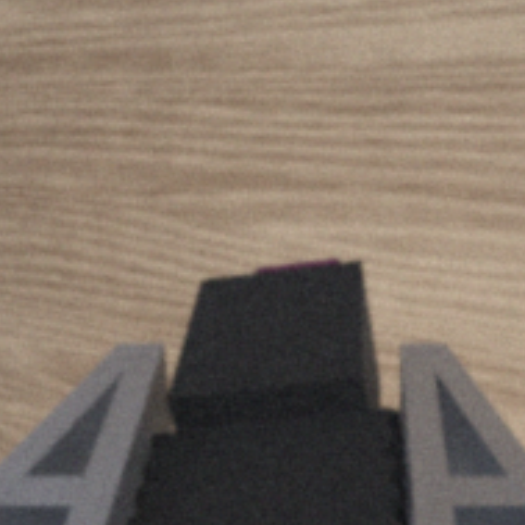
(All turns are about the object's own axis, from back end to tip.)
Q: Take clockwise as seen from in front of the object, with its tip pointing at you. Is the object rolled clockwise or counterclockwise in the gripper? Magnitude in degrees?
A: clockwise, 8°
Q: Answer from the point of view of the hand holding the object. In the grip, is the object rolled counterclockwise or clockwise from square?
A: counterclockwise
